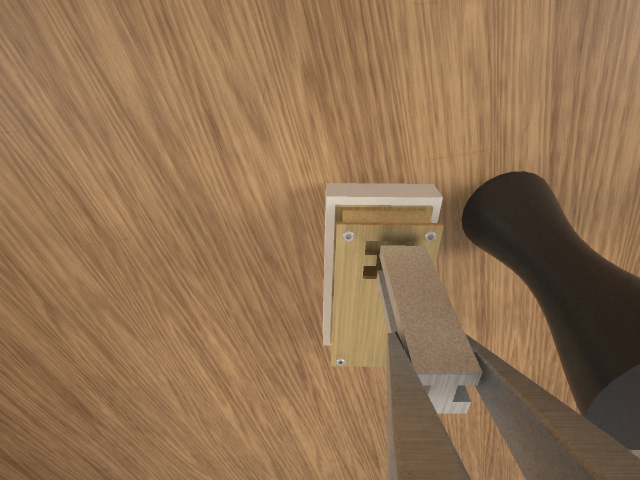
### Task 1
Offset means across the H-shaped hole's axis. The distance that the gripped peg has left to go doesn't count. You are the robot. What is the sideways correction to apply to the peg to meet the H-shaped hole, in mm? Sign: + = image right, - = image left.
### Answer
-5.3 mm
